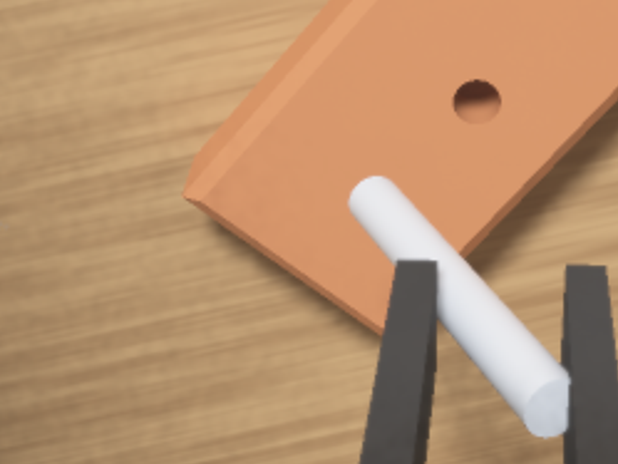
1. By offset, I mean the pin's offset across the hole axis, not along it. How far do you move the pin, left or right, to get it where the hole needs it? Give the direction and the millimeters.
12 mm right
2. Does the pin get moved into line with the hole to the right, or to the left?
right
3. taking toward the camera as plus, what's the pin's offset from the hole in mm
+2 mm
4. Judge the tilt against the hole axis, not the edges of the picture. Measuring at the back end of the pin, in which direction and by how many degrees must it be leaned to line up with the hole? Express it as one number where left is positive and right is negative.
+21.1°
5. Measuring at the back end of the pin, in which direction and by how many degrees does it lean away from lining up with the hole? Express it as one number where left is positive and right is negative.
-21.1°
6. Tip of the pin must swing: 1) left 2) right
2
